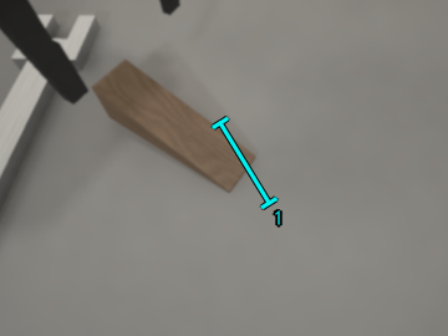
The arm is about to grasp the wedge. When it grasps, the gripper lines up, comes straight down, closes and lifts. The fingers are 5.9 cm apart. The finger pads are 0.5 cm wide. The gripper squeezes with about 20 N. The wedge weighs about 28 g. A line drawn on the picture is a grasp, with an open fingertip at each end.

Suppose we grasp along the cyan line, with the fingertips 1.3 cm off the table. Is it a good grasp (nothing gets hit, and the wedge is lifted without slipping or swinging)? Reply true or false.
false
